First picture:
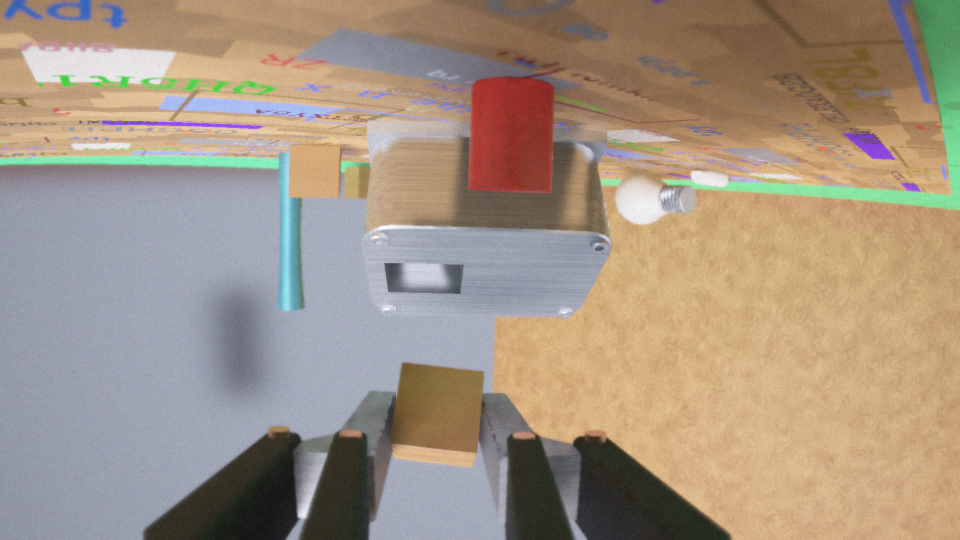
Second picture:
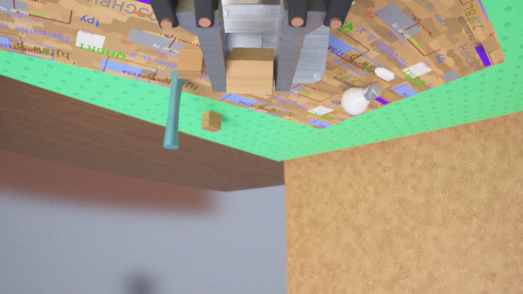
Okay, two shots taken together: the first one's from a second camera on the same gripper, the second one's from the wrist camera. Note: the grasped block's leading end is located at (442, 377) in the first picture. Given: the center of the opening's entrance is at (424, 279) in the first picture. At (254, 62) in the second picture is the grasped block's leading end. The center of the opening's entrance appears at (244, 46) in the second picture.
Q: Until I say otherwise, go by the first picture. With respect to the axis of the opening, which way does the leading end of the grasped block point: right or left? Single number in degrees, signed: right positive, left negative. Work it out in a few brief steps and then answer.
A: Leading end at (442, 377)
20 mm back along its center line: (434, 443)
If it were straight, that would be at (442, 444)
The difference has a component of 7.6 px left
At about 3.57 px/mm, that's 7.6 / 3.57 = 2.1 mm
Its back end leans asin(2.1 / 20) = 6° that way, so its leading end points right
Final answer: +6
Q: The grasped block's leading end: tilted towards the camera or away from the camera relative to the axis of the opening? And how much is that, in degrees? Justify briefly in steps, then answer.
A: If it were straight, the grasped block would be seen about 71° from end-on
It's seen about 69° from end-on
Its back end leans 71 - 69 = 2° towards the camera, so its leading end points away from the camera
Final answer: away, 2 degrees
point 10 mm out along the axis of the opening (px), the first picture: (423, 307)
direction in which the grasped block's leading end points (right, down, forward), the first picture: [0.08, -0.84, 0.54]
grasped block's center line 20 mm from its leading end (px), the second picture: (250, 75)
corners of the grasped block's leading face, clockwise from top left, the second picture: (233, 47), (275, 48), (274, 78), (234, 76)
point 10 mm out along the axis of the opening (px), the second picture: (243, 50)
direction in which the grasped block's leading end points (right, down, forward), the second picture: [0.08, -0.56, 0.82]
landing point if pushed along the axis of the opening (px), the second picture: (253, 46)
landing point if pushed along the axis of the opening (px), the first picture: (443, 279)
